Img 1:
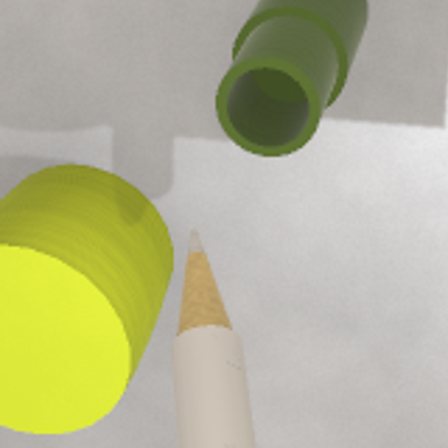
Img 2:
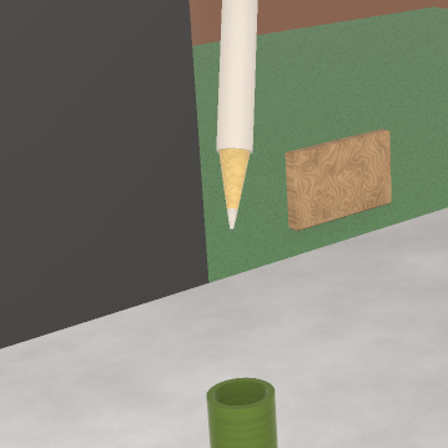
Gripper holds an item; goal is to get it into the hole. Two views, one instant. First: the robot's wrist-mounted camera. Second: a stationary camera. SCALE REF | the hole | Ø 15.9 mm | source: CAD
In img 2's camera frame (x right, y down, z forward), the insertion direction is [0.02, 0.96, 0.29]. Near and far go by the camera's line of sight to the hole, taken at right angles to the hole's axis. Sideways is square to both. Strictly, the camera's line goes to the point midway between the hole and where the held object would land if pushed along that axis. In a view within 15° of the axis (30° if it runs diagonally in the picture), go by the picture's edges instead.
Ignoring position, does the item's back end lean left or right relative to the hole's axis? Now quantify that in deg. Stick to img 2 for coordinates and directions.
6° right
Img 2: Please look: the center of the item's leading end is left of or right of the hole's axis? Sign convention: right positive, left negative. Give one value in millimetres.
0.4
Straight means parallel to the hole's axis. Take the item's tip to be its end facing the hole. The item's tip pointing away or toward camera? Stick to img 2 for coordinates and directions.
toward
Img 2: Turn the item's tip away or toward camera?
away
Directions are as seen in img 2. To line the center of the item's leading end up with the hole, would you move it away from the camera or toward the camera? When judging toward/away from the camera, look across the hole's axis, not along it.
Away
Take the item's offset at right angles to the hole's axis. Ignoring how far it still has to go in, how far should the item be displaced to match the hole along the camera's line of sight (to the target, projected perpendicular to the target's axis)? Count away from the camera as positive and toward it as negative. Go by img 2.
+1.8 mm
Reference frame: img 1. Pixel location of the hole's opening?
(267, 108)
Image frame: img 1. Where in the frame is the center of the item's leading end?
(193, 230)
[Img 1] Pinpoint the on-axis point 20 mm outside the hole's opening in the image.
(246, 151)
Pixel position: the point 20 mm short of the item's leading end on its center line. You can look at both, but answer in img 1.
(205, 335)
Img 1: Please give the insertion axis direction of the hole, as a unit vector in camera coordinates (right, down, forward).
[0.20, -0.51, 0.84]
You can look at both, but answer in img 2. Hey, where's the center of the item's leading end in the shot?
(231, 228)
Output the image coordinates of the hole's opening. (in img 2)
(240, 393)
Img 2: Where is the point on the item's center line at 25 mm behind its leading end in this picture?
(234, 141)
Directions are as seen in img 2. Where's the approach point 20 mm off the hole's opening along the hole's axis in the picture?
(236, 330)
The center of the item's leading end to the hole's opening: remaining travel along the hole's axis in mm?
51.9 mm
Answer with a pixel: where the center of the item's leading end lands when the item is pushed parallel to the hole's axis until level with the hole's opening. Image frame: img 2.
(242, 395)
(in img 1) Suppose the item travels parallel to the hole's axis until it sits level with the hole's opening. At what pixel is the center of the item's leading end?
(259, 103)
